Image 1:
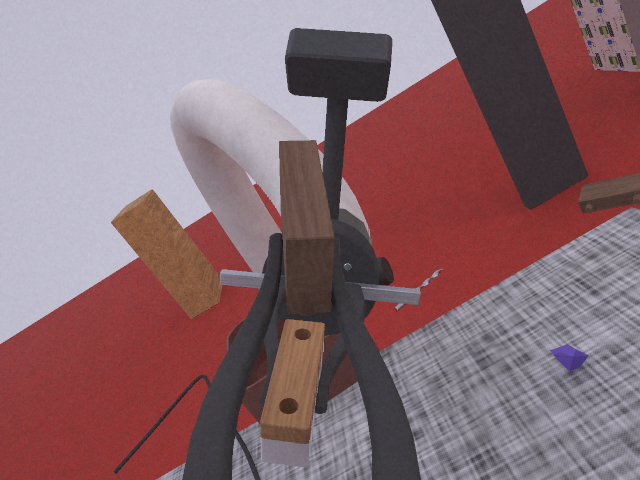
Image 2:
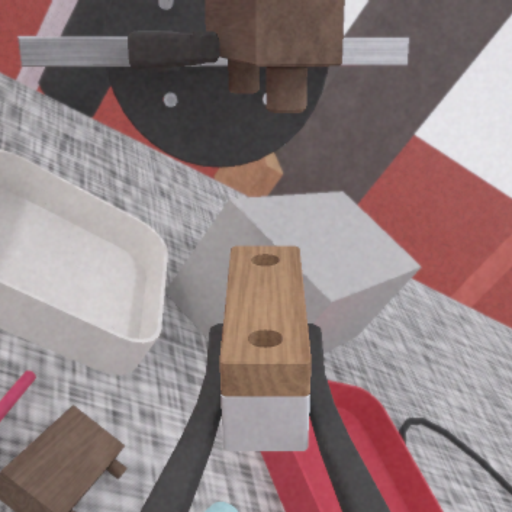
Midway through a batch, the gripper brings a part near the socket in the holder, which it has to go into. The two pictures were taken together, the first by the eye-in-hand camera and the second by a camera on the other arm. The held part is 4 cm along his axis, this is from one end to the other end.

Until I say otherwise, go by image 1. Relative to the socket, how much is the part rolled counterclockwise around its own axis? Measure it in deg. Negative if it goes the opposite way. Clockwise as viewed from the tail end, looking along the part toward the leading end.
12
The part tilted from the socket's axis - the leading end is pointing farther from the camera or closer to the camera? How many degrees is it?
Farther, 7°
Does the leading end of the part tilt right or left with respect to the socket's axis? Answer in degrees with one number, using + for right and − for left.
1
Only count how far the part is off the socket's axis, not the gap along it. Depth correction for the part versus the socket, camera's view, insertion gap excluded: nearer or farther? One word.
nearer
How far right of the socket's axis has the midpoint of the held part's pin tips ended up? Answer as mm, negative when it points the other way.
1.3
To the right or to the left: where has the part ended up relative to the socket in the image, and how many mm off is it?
To the right, 1.3 mm
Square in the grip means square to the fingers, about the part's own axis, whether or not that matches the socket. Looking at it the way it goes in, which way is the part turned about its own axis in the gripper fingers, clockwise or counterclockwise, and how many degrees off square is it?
5° counterclockwise
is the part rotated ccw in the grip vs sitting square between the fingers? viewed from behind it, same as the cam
yes
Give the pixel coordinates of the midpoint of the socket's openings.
(296, 367)
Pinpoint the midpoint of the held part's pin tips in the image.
(302, 270)
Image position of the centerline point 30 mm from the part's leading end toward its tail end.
(302, 206)
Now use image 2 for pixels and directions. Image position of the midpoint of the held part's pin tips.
(262, 100)
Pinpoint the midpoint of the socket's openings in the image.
(265, 295)
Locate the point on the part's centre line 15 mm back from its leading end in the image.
(262, 18)
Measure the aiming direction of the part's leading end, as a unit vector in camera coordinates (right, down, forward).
[0.00, 0.91, 0.41]
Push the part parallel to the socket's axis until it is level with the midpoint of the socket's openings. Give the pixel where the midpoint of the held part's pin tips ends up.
(262, 306)
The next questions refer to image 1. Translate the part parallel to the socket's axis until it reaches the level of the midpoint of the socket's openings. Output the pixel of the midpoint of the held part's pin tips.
(299, 357)
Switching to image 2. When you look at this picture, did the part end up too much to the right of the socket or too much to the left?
left
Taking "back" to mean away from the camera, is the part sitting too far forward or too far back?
too far forward
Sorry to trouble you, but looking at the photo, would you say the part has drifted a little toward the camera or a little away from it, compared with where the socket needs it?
toward
